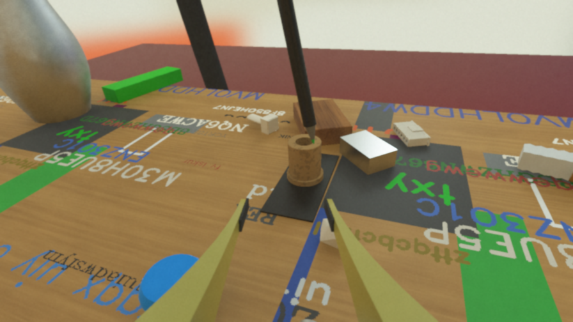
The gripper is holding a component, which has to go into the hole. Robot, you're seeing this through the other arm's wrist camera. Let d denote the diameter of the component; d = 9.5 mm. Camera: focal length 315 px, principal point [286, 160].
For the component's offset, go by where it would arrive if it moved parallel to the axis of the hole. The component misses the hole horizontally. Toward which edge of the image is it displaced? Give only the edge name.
right
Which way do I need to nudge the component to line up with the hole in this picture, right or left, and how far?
Left, 7.1 mm
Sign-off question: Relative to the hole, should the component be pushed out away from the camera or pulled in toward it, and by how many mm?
Out away from the camera, 21.1 mm
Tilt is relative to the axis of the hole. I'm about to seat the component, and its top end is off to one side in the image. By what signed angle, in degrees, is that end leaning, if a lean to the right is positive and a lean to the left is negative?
-10.1°
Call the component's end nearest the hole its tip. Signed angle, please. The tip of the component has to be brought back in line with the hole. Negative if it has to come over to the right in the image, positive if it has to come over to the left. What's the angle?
10.1°
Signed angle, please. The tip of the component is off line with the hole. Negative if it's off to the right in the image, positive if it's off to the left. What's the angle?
-10.1°
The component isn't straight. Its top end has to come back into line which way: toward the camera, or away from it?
toward
